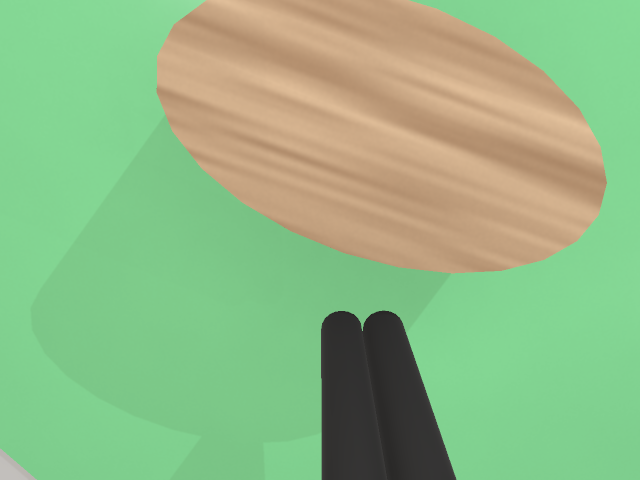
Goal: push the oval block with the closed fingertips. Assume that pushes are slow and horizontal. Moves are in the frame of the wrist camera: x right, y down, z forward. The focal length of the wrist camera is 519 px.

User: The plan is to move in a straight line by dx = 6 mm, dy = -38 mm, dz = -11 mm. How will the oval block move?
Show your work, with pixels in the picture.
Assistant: The push goes from [361, 361] to [397, 168].
In the picture, it goes mostly up.
The center of mass is at [376, 130]. Projected to the push's height, it's at [381, 134].
The push's line passes right of the center of mass.
Pushing up, right of the center of mass, turns it counterclockwise.
Answer: It slides, and turns counterclockwise by about 20° (seen from above).
